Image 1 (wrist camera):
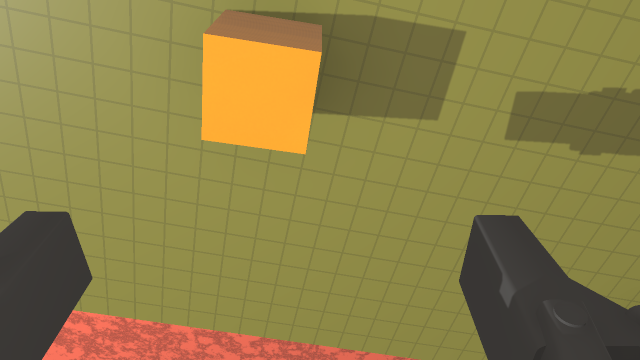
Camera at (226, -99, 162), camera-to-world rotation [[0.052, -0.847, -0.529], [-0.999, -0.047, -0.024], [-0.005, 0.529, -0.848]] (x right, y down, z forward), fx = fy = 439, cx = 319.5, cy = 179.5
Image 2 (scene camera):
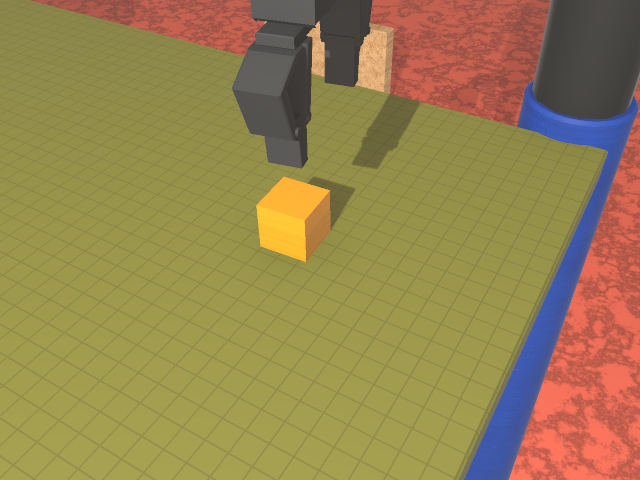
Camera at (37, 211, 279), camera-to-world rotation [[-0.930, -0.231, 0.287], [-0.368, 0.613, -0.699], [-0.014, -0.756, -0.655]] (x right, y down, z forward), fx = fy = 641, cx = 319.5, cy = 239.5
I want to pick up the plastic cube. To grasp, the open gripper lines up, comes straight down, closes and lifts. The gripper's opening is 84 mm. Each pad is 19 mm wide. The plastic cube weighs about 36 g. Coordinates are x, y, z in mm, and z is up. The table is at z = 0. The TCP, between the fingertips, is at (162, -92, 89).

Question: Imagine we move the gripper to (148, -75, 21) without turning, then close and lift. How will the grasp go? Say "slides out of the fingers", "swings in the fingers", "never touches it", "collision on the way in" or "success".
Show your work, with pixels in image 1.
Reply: Open fingertips: (129, 150) and (359, 152)
Their height above the table: 21 mm
Way in: clear.
The fingers overlap it by 14 mm from their tips.
They meet a corner or a slope.
That's too steep for friction to hold.
Answer: slides out of the fingers

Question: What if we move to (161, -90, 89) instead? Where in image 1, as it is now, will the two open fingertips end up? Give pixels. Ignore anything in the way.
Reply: (75, 249) and (458, 253)

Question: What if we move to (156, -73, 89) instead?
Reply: (2, 263) and (376, 266)

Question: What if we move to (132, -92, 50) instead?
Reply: (158, 239) and (412, 241)

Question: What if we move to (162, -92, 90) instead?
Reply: (78, 250) and (466, 253)

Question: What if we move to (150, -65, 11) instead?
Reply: (111, 133) and (331, 134)

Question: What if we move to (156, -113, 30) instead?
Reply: (228, 149) and (476, 151)

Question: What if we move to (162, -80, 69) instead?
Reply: (71, 193) and (398, 196)
